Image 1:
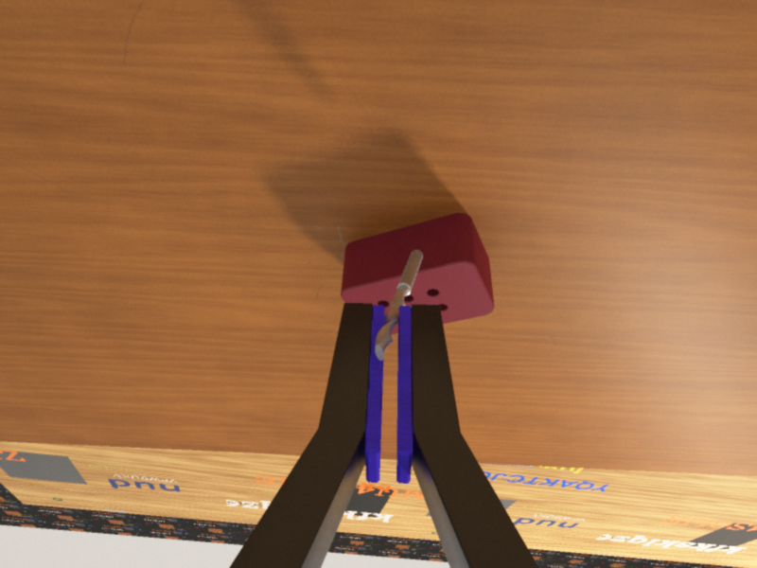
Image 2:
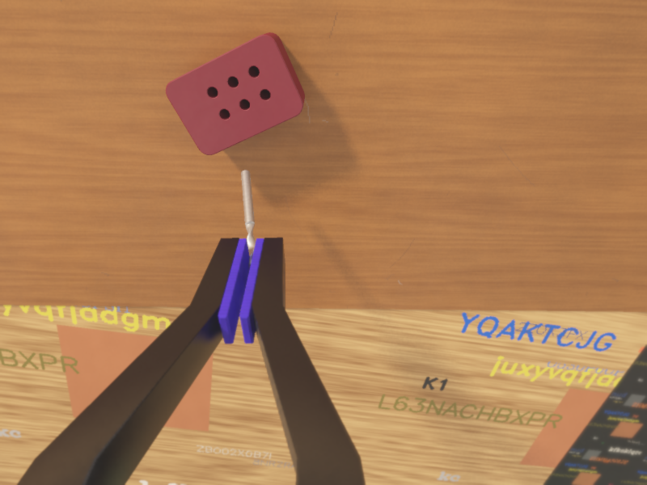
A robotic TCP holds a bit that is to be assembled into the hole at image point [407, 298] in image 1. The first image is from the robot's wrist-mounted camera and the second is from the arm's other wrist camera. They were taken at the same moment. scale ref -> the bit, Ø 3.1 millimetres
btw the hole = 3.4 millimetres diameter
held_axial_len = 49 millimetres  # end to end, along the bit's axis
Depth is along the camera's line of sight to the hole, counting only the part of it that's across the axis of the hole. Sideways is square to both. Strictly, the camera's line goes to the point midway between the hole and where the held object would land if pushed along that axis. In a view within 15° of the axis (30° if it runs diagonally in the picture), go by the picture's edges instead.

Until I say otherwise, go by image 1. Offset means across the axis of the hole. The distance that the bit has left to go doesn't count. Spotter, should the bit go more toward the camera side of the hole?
No
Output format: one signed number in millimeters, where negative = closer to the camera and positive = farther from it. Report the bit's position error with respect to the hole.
-22.0
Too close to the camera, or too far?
Too close.
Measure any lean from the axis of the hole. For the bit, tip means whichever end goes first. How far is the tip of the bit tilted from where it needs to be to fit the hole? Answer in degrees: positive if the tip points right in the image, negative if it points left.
+7.8°
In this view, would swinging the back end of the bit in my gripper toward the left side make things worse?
Yes
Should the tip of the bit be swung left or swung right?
It should be swung left.
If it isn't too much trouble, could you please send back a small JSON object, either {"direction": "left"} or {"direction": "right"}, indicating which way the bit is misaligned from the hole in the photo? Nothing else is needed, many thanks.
{"direction": "right"}
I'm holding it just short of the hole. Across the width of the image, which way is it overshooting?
To the right.
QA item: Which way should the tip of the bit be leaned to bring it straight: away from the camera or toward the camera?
The tip should be leaned 29.4° toward the camera.
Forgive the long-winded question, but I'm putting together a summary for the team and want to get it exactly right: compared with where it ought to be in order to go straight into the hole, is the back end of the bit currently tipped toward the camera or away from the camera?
Toward
